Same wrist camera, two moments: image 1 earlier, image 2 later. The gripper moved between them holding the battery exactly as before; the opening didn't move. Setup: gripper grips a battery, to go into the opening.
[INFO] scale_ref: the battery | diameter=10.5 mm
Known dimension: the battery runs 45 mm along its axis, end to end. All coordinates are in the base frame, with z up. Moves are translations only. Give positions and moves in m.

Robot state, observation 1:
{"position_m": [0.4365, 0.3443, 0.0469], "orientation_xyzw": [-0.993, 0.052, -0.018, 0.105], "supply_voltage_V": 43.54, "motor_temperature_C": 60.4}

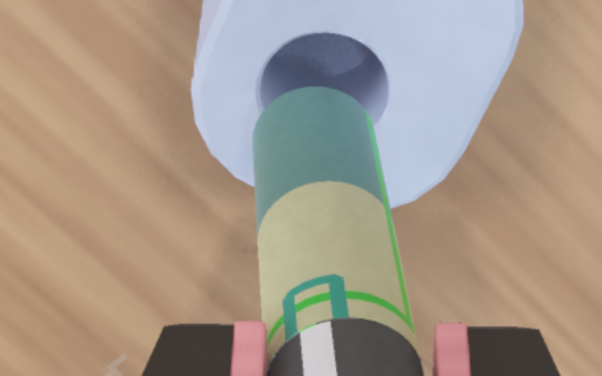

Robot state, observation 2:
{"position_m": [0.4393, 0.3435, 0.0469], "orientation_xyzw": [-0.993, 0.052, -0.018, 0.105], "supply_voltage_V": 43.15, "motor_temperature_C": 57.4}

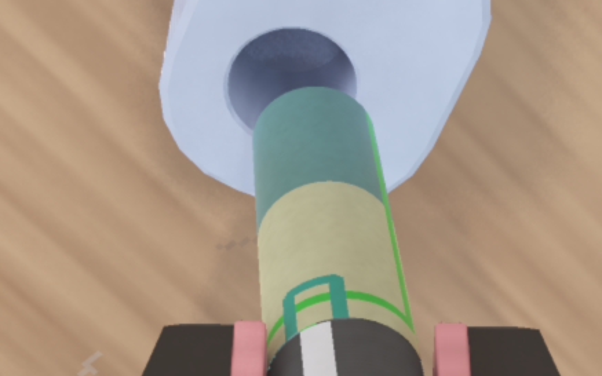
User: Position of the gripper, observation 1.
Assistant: [0.4365, 0.3443, 0.0469]

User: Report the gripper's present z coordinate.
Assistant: 0.0469

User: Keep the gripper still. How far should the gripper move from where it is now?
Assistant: [0.0000, 0.0000, 0.0000]
